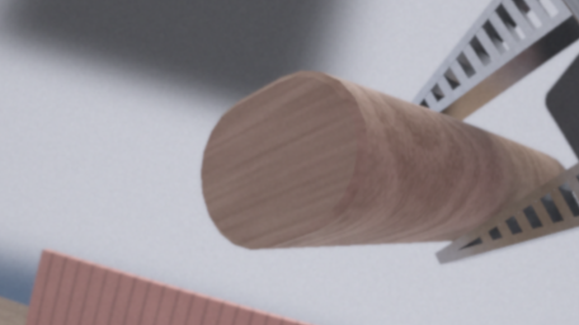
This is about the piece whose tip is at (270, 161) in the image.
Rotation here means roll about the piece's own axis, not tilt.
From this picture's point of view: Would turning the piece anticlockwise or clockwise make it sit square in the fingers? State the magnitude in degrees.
Anticlockwise, 15°
